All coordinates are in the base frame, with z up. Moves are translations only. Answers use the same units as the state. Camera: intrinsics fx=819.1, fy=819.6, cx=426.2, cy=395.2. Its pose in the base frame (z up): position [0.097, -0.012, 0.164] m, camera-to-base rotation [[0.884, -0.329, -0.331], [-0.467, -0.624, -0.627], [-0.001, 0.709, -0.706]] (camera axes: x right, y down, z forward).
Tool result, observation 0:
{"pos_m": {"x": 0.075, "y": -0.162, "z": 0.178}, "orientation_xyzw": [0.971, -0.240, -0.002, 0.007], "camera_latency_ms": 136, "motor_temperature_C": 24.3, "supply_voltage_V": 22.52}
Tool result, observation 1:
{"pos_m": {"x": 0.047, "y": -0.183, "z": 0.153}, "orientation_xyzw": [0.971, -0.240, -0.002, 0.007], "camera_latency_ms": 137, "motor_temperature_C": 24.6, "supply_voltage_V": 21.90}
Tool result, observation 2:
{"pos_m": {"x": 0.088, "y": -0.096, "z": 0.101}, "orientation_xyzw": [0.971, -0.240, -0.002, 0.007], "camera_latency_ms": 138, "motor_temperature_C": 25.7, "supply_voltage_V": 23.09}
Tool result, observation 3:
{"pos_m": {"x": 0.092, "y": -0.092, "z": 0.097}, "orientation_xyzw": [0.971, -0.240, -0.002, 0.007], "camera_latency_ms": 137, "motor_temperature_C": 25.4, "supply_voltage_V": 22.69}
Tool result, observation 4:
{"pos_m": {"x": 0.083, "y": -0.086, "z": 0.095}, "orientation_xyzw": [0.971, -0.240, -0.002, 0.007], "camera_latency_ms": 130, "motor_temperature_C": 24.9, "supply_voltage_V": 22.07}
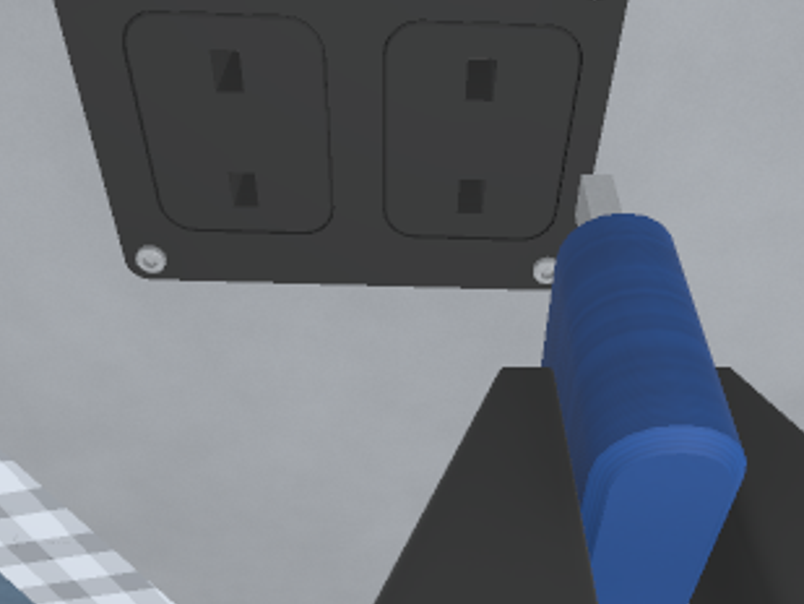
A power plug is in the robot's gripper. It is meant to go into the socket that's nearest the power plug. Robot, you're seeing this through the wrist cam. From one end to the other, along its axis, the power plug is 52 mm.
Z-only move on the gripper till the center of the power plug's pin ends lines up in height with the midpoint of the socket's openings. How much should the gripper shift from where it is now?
{"x": 0.000, "y": 0.000, "z": -0.036}
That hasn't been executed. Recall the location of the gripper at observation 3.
{"x": 0.092, "y": -0.092, "z": 0.097}
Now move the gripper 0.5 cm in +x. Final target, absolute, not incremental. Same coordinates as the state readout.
{"x": 0.088, "y": -0.086, "z": 0.095}
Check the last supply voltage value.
22.07 V
